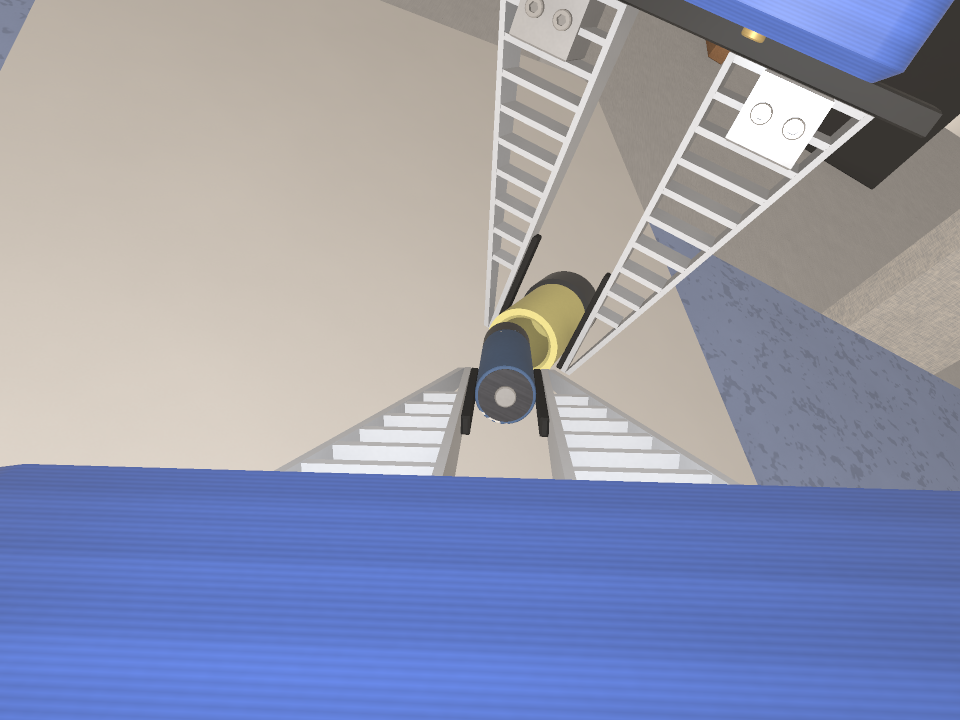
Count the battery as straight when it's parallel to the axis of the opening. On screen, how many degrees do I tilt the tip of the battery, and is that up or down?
5°, up
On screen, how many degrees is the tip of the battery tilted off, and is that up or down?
5°, down
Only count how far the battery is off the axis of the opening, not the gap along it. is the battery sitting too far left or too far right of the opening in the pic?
too far left
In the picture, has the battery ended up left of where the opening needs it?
Yes
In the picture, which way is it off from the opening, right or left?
left
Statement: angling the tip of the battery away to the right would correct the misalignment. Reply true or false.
true
